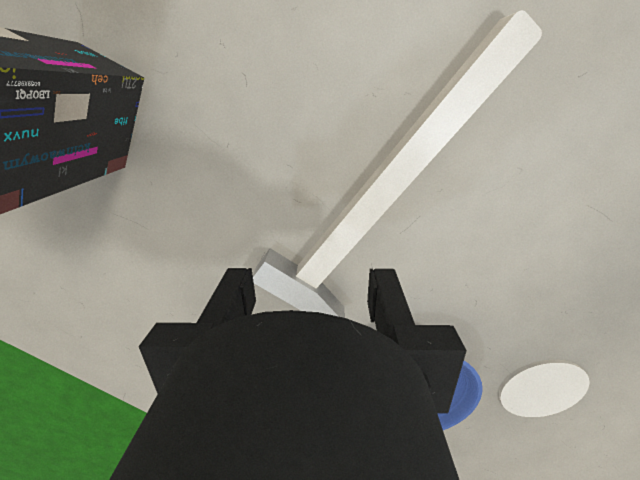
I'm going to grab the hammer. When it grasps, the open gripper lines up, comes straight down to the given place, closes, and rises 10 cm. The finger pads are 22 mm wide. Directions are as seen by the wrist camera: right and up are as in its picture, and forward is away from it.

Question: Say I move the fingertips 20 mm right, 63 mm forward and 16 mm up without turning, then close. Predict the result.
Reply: The fingers miss it, and close on air.

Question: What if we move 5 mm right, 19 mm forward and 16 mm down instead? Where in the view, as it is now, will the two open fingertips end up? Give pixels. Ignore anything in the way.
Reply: (268, 306) and (370, 307)

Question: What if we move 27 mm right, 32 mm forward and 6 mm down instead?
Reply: (305, 286) and (400, 286)

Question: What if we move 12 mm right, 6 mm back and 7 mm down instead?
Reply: (275, 299) and (393, 299)

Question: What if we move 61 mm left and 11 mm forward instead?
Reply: (153, 281) and (259, 282)

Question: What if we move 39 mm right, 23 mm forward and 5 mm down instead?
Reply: (324, 286) and (424, 287)

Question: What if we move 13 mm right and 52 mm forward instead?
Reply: (288, 273) and (374, 274)
